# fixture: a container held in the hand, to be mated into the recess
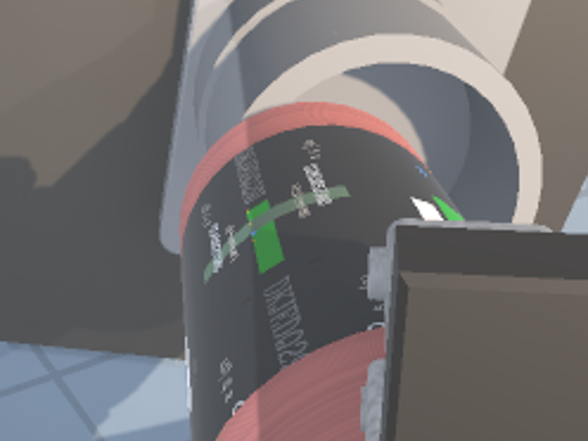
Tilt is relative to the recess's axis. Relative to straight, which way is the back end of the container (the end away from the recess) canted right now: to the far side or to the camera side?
Camera side

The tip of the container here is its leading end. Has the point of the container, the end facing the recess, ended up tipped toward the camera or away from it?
Away from it

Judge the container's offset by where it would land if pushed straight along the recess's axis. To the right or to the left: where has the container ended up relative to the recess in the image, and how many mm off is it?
To the left, 18 mm
